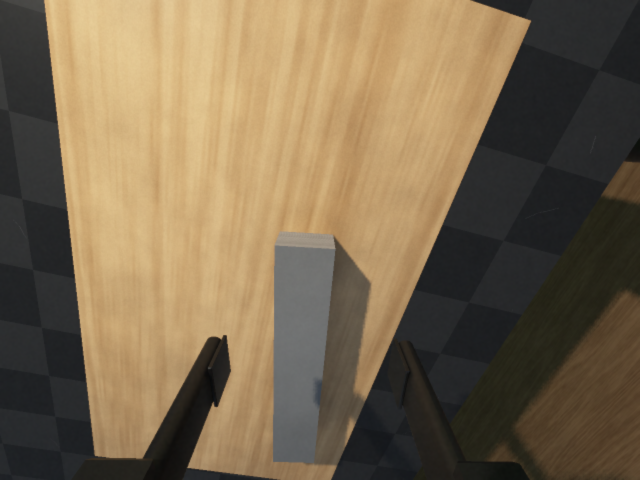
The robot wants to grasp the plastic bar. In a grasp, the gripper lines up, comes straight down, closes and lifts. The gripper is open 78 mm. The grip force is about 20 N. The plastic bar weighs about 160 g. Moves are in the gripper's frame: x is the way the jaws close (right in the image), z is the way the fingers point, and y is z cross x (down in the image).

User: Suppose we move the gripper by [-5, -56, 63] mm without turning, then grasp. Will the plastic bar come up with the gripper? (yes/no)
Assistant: no

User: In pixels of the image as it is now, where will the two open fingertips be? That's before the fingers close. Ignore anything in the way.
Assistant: [244, 206] and [367, 210]

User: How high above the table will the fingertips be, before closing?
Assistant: 4 mm

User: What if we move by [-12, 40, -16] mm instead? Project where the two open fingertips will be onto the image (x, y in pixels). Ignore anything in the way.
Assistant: [202, 442] and [363, 444]

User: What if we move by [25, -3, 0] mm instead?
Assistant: [280, 349] and [441, 353]

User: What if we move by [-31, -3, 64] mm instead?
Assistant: [213, 278] and [324, 281]

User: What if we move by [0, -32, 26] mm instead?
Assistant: [239, 268] and [385, 272]

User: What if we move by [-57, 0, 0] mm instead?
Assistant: [108, 351] and [273, 354]

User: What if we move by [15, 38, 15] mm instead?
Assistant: [268, 383] and [398, 385]

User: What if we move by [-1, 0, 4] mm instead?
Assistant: [229, 346] and [384, 349]

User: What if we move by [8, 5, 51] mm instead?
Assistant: [266, 300] and [381, 303]
